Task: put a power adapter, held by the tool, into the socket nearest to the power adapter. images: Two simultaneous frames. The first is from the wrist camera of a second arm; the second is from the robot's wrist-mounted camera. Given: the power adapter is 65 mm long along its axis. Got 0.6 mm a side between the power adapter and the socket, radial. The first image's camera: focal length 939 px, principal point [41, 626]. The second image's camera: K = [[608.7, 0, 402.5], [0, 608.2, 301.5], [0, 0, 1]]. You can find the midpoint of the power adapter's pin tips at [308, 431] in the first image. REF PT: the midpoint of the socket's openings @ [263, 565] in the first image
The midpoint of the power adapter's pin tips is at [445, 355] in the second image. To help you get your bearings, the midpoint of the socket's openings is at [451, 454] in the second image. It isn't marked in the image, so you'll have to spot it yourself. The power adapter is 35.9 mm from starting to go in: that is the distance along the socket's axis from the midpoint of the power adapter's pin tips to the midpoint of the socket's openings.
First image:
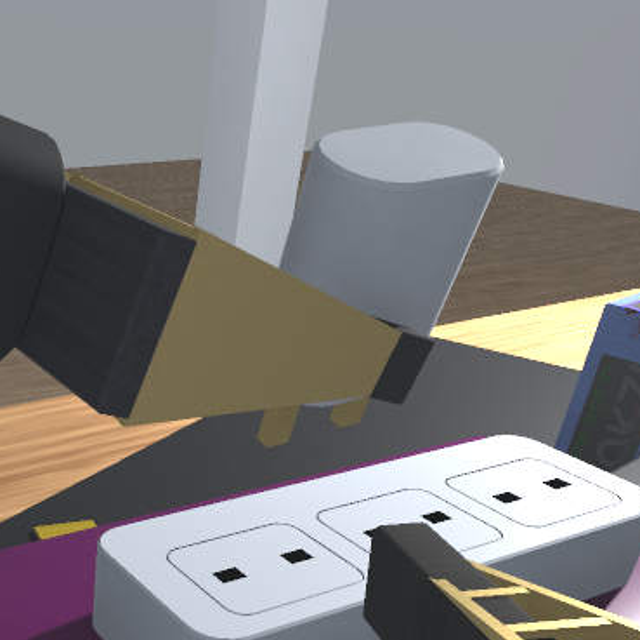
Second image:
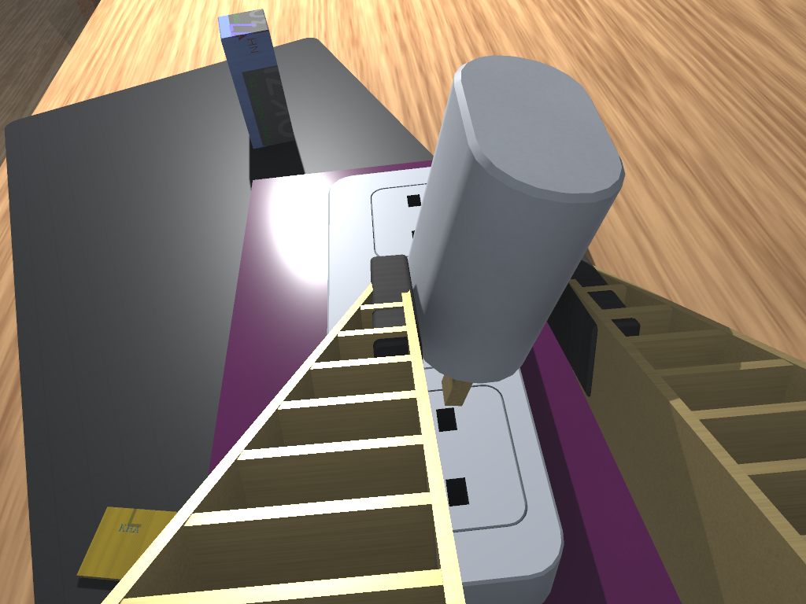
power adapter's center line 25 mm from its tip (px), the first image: [341, 339]
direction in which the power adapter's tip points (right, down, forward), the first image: [-0.08, 0.66, 0.75]
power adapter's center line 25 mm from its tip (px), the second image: [472, 285]
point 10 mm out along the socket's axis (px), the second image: [450, 435]
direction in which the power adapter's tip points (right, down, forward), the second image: [-0.17, 0.64, 0.75]
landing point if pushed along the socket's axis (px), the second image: [448, 433]
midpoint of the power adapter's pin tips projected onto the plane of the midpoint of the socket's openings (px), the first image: [283, 560]

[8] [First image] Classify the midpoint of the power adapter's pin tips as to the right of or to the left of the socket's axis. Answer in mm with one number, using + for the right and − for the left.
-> 5

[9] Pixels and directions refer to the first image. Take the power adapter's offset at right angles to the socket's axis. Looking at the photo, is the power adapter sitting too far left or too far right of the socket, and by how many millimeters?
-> Too far right, 5 mm

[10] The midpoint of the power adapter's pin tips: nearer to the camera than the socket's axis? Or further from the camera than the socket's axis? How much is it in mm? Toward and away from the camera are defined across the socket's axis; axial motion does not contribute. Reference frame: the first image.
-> 4 mm further

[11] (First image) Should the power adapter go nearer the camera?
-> Yes

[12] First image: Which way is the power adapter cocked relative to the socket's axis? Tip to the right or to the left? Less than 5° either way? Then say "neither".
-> left

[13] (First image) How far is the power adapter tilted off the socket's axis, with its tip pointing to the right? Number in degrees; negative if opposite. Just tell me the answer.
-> -7

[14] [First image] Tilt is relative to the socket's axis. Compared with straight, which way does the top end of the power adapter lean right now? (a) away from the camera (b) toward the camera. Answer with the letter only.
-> b

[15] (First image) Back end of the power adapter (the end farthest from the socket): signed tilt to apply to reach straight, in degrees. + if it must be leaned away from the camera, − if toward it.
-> 12°
